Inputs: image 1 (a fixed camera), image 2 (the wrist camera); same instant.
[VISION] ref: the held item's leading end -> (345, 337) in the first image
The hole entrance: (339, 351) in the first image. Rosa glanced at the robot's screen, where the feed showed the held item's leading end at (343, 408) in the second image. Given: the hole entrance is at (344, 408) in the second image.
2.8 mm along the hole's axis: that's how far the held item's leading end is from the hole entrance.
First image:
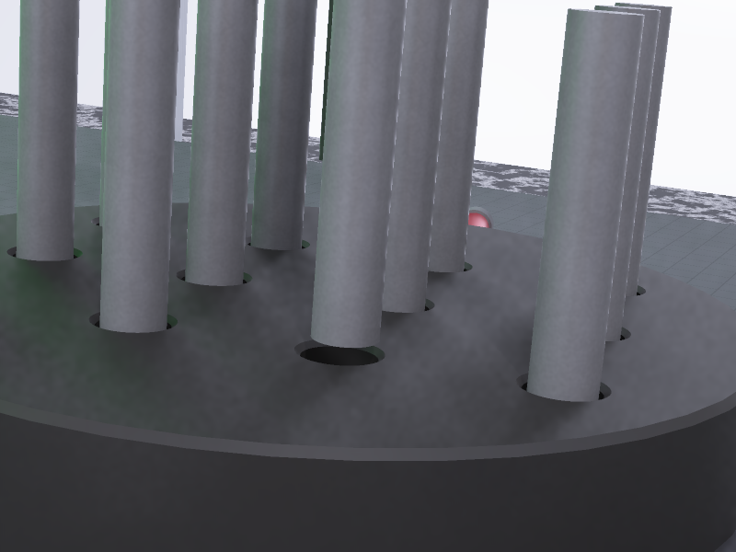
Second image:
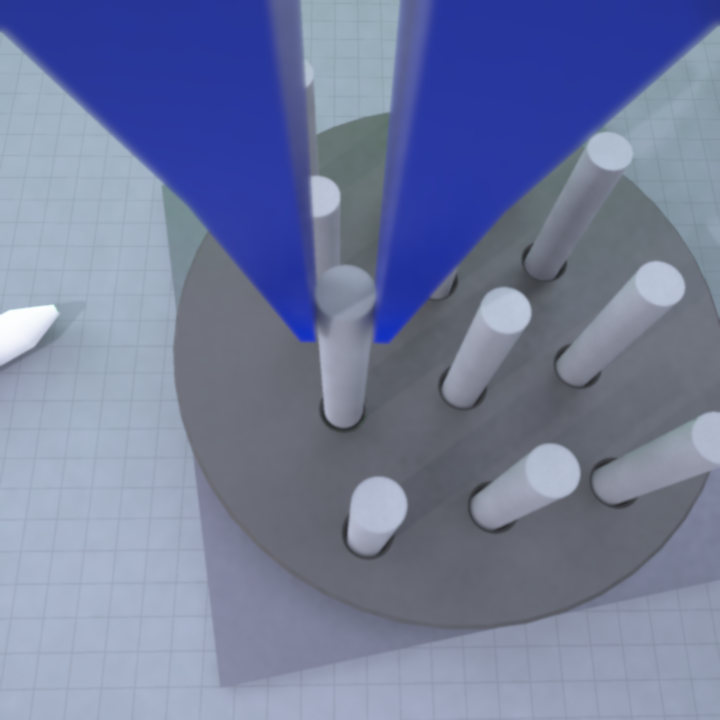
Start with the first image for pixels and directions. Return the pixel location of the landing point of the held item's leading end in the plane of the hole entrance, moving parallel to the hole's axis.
(344, 353)
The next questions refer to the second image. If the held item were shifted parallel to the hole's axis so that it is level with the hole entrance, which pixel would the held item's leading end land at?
(343, 411)
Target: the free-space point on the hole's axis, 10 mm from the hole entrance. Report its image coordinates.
(344, 400)
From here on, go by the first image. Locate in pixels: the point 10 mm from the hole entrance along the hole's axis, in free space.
(343, 297)
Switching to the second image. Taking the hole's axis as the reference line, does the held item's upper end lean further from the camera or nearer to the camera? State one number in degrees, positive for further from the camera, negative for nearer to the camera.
0
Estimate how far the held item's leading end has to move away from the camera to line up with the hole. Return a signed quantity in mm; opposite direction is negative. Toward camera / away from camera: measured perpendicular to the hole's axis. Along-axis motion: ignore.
+0.9
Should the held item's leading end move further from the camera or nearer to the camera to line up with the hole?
further
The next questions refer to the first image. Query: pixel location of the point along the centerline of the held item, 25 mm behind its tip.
(355, 199)
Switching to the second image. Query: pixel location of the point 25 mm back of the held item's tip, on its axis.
(344, 385)
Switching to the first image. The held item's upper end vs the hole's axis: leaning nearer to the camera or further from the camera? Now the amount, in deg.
0 degrees
